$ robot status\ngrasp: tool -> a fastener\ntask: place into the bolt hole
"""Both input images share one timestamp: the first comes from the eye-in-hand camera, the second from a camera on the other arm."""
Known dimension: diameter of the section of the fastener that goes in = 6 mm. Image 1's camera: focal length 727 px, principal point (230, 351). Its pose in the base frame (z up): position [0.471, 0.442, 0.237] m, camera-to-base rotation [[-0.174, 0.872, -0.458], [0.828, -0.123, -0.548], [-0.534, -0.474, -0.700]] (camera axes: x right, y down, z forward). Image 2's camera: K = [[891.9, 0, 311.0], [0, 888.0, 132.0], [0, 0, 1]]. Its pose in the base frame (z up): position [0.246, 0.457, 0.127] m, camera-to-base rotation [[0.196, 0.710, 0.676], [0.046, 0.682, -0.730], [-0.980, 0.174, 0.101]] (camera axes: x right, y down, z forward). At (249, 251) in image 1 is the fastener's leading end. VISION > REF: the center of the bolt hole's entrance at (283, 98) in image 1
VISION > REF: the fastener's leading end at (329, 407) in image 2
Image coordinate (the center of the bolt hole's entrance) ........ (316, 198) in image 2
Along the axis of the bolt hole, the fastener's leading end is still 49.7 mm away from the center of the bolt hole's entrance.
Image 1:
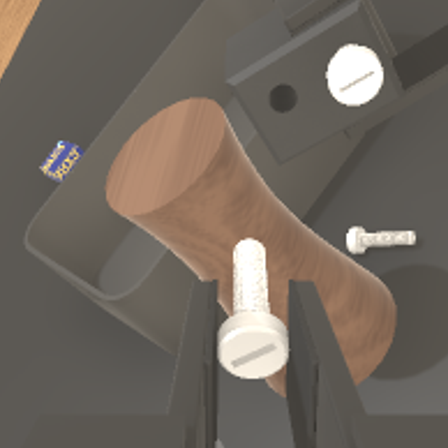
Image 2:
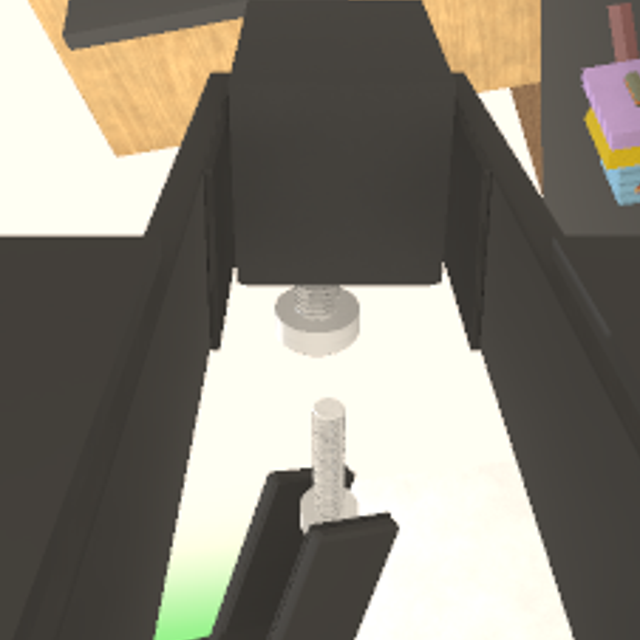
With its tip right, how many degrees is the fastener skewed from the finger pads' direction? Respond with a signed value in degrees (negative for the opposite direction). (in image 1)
-0.4
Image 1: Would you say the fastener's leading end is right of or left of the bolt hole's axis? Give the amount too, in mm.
Left, 9.2 mm
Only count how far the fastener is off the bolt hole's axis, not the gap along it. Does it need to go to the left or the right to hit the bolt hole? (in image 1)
right
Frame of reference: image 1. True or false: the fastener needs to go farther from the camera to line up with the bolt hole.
False
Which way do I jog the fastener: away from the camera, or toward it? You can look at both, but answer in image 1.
toward
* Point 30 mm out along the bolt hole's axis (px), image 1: (290, 161)
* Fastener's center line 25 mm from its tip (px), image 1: (252, 340)
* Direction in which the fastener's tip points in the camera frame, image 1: [0.00, -0.67, 0.74]
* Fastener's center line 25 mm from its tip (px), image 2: (328, 508)
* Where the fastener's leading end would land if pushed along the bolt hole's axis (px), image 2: (331, 164)
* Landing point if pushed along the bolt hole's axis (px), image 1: (245, 131)
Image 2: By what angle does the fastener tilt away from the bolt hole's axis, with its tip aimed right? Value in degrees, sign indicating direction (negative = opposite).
-0.4
